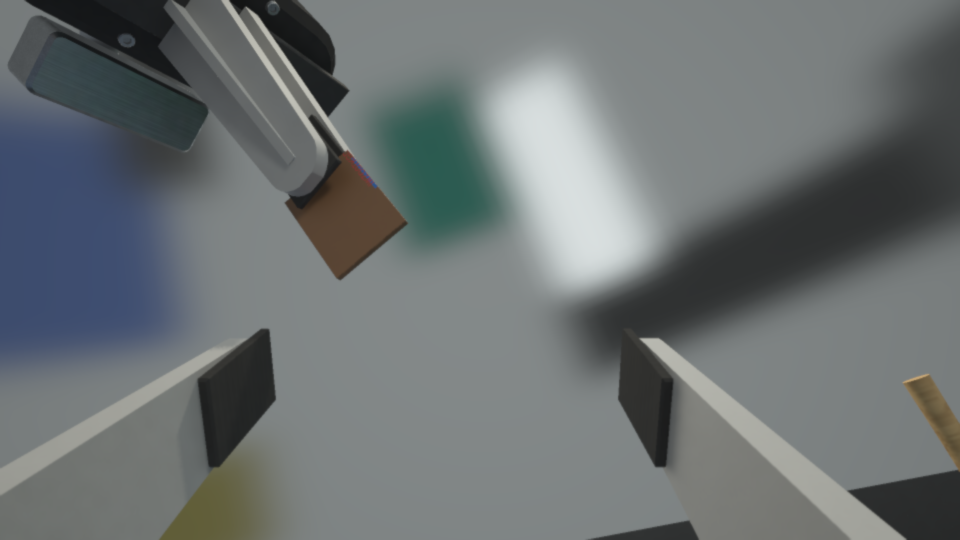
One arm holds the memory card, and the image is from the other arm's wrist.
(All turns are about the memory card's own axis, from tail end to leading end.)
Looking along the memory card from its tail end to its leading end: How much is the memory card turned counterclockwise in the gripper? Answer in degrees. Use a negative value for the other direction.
14
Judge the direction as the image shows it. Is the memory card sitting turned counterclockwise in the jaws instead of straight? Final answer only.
no
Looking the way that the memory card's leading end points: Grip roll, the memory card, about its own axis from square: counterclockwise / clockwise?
counterclockwise
